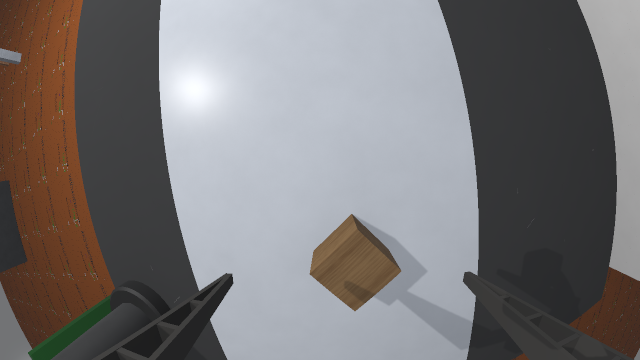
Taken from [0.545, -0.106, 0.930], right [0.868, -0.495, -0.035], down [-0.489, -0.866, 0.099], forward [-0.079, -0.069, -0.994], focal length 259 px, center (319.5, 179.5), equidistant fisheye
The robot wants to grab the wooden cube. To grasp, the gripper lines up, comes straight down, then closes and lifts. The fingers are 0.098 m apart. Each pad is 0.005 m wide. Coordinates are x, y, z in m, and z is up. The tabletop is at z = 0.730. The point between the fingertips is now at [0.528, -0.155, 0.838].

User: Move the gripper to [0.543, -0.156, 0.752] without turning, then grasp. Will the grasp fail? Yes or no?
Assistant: Yes

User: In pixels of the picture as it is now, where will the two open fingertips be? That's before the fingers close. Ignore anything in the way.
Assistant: [291, 216] and [425, 216]

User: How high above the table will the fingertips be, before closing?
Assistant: 0.022 m

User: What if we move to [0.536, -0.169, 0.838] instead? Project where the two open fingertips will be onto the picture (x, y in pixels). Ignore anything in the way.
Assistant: [266, 300] and [484, 290]

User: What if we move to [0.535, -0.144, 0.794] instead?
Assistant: [259, 222] and [432, 223]

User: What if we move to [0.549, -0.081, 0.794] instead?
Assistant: [225, 113] and [402, 113]

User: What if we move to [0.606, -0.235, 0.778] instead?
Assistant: [427, 278] and [530, 263]
